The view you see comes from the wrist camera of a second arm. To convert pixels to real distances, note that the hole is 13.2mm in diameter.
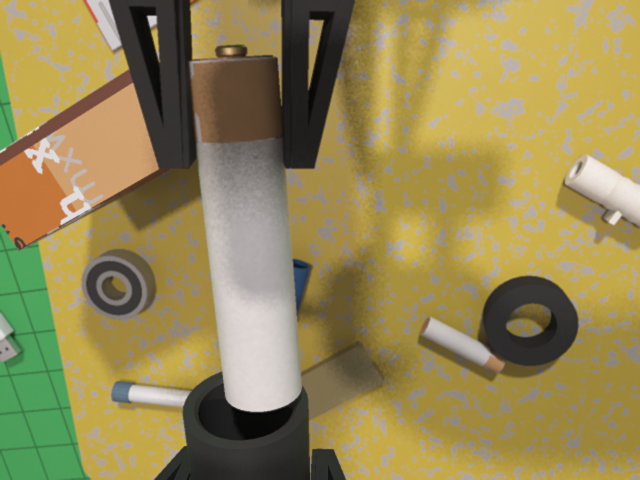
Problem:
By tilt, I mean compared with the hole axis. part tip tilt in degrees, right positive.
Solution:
2

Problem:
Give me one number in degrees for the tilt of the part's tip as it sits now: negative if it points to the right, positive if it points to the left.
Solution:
-2°

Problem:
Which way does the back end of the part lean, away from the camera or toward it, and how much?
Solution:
Away from the camera, 7 degrees.

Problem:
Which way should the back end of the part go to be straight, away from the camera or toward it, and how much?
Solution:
Toward the camera, 7 degrees.

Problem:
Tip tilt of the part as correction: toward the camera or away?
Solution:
As correction, the tip should be tilted 7° away from the camera.

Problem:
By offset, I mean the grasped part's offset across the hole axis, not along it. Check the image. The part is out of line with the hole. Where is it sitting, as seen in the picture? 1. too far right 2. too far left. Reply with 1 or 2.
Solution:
1
